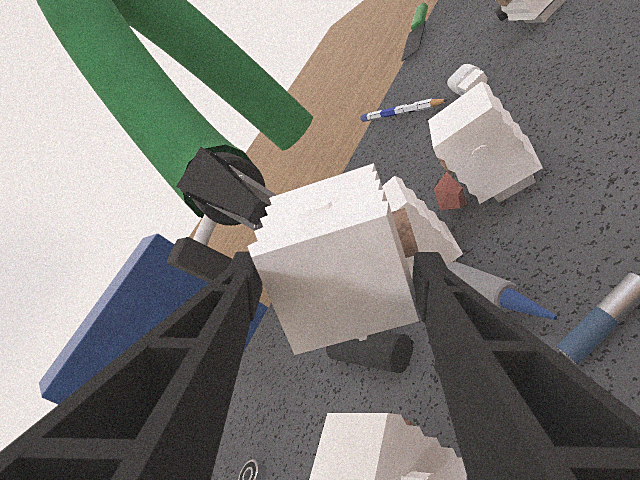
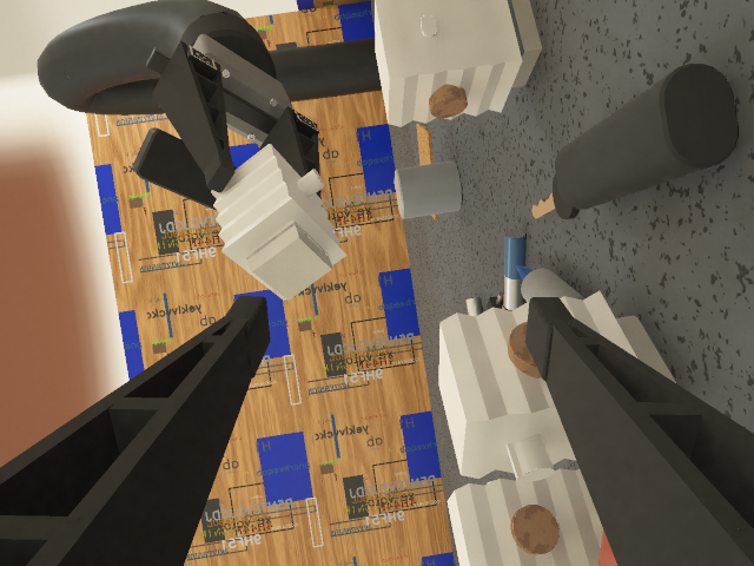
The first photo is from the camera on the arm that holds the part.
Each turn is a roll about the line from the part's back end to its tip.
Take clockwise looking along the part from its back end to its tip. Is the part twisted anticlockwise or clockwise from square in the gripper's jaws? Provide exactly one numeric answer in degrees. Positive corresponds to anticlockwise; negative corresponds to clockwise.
18.6

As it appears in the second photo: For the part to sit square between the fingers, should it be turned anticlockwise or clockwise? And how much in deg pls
Anticlockwise, 18.6°

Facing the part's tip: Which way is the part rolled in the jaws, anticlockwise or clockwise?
Clockwise

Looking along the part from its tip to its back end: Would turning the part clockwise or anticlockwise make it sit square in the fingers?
Anticlockwise
